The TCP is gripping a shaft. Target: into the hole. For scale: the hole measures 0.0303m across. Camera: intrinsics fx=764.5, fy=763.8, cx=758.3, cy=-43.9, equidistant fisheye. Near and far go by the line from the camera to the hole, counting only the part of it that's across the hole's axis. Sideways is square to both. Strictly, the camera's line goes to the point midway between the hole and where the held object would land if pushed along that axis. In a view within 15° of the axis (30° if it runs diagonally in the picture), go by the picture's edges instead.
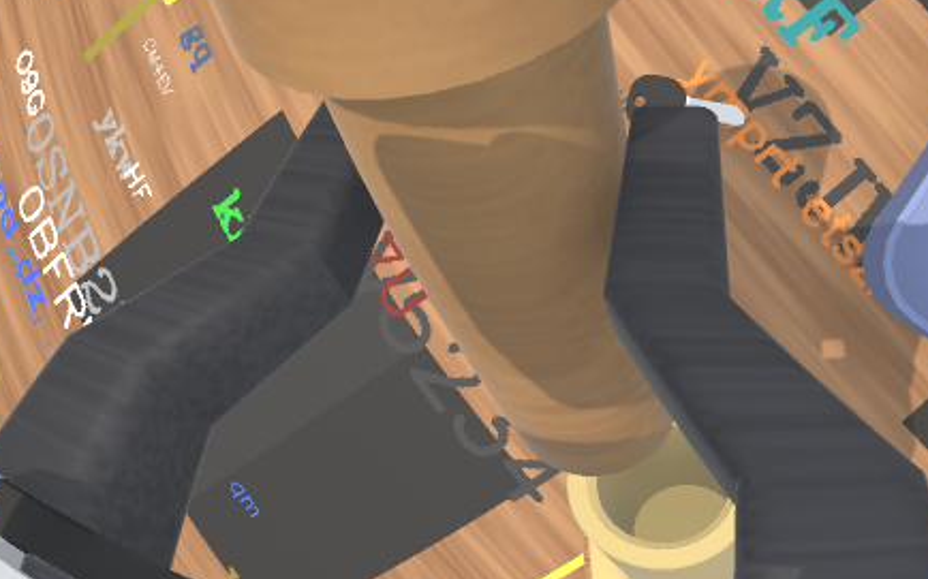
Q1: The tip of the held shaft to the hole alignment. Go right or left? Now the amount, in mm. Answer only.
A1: 5.1 mm right

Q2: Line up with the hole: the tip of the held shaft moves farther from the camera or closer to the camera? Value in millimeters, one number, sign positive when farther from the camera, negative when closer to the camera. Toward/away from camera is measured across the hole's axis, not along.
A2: -4.2

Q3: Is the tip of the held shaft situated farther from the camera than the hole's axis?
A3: yes

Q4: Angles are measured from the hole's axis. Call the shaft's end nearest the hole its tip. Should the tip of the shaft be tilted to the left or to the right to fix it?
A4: The tip should be tilted to the right.

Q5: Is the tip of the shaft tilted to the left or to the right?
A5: The tip is tilted to the left.
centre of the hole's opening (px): (661, 480)
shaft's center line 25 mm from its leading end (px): (568, 342)
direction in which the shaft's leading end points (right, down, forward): [0.00, 0.83, 0.55]
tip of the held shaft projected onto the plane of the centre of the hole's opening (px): (633, 473)
